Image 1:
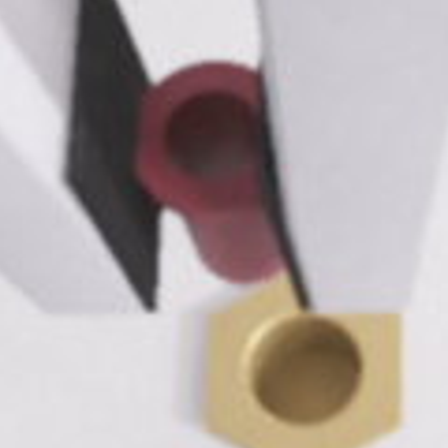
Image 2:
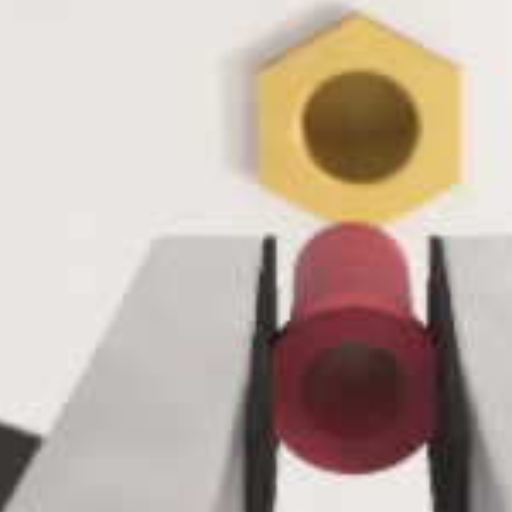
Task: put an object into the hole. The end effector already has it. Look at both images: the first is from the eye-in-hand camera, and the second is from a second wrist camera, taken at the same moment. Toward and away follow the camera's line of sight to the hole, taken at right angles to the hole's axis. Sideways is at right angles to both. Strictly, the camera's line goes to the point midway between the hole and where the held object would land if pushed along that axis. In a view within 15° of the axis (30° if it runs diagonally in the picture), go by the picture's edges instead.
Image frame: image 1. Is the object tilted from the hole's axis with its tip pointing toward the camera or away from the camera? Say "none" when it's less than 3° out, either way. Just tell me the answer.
none
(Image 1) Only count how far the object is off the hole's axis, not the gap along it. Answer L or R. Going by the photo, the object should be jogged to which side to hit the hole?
R
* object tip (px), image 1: (246, 233)
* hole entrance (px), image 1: (304, 368)
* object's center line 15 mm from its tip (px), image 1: (220, 158)
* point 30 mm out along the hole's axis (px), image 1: (269, 262)
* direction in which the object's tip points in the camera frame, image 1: [-0.01, 0.37, 0.93]
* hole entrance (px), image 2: (358, 129)
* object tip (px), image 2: (351, 276)
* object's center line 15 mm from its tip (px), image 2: (353, 363)
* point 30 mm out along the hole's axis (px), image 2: (363, 243)
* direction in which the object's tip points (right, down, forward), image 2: [0.01, -0.25, 0.97]
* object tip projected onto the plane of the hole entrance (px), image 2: (348, 129)
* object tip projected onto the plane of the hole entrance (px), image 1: (293, 368)
